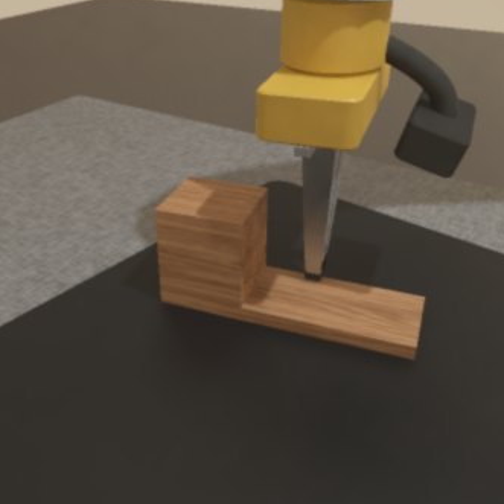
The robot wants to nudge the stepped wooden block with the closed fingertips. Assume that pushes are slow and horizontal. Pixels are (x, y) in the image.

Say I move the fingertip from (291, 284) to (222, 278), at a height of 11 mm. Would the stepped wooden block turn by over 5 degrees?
No.
